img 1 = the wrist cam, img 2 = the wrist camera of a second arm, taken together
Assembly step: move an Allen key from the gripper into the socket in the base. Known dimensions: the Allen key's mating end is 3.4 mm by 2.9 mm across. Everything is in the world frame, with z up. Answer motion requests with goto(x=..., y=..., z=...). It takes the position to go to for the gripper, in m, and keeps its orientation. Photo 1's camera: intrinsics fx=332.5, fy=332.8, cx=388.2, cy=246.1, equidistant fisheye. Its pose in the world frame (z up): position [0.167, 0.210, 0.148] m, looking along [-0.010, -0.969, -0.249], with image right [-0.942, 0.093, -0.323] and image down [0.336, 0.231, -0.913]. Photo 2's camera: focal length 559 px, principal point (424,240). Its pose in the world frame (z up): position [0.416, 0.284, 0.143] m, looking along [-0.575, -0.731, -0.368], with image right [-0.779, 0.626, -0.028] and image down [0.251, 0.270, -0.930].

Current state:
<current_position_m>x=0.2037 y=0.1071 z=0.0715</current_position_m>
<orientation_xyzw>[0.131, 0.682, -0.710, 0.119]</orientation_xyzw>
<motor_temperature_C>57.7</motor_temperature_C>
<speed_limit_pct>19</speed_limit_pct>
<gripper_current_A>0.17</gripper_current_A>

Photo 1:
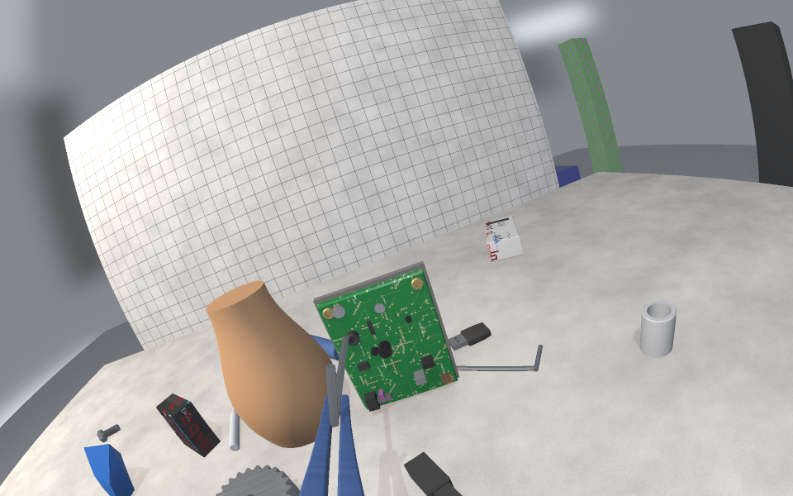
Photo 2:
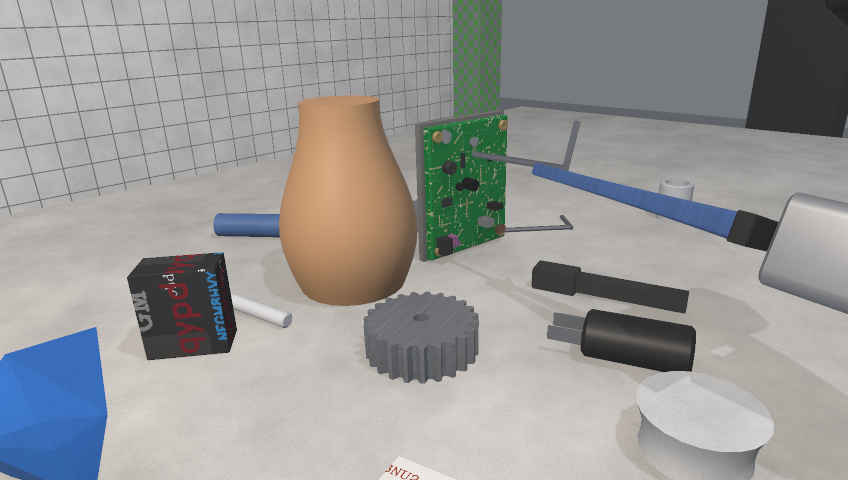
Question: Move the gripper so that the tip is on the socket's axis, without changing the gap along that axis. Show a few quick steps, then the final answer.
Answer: Now at x=0.2037 y=0.1071 z=0.0715
Move by x=0.0010 y=0.0000 z=-0.0113
x: 0.2037 + 0.0010 = 0.2047
y: 0.1071 + 0.0000 = 0.1071
z: 0.0715 - 0.0113 = 0.0602
=> goto(x=0.2047, y=0.1071, z=0.0602)

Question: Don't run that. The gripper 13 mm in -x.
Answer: goto(x=0.1907, y=0.1071, z=0.0715)
